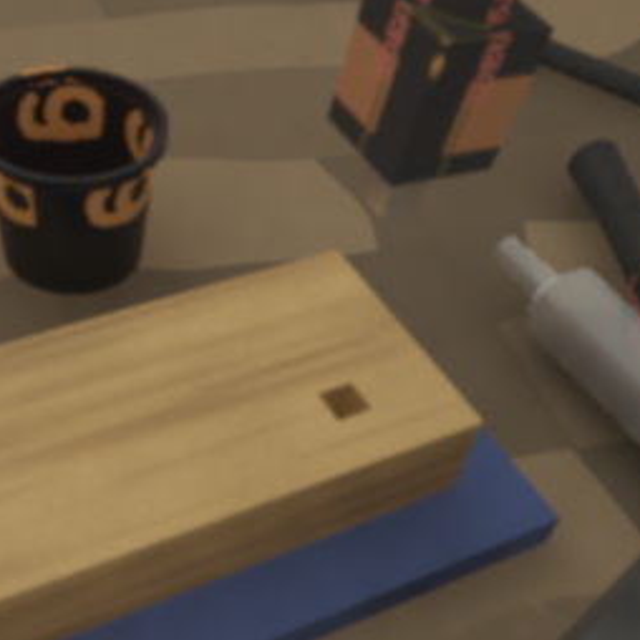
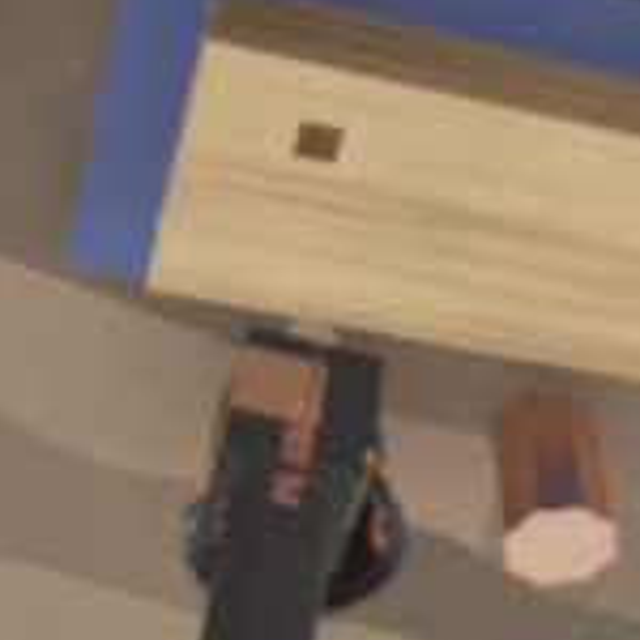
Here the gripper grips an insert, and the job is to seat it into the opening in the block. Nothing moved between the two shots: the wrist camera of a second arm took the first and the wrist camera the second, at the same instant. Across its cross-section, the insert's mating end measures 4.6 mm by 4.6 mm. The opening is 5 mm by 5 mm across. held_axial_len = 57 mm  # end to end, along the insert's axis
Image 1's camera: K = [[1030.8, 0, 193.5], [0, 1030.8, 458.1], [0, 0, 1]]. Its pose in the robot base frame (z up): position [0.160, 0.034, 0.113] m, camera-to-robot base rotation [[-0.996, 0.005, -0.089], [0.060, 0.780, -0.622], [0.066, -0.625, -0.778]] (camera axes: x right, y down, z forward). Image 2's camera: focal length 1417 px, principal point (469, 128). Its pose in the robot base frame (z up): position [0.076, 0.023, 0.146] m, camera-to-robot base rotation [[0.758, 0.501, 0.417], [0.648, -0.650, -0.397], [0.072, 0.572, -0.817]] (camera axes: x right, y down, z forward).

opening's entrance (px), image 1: (344, 401)
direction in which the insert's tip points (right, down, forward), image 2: [0.02, -0.53, 0.85]
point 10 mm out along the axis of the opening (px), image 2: (317, 198)
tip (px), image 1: (384, 208)
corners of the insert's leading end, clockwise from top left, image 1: (367, 202), (387, 198), (400, 213), (380, 217)
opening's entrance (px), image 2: (318, 142)
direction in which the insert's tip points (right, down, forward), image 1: [-0.17, 0.64, 0.75]
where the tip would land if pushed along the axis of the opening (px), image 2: (316, 155)
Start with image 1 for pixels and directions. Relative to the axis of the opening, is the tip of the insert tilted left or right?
left
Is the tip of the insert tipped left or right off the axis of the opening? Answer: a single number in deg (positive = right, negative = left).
-5
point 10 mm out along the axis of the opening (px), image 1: (360, 344)
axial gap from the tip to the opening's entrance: 28 mm
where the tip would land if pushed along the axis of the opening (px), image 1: (336, 392)
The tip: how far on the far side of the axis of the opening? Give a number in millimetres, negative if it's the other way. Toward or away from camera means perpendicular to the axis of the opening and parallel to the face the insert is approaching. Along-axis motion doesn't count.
1
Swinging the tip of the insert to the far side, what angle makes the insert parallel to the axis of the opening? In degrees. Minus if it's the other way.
3
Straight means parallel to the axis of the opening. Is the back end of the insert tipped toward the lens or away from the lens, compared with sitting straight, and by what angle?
Away from the lens, 3°
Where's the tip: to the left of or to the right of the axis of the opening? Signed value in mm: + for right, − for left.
-1
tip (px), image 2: (311, 332)
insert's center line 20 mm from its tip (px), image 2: (283, 490)
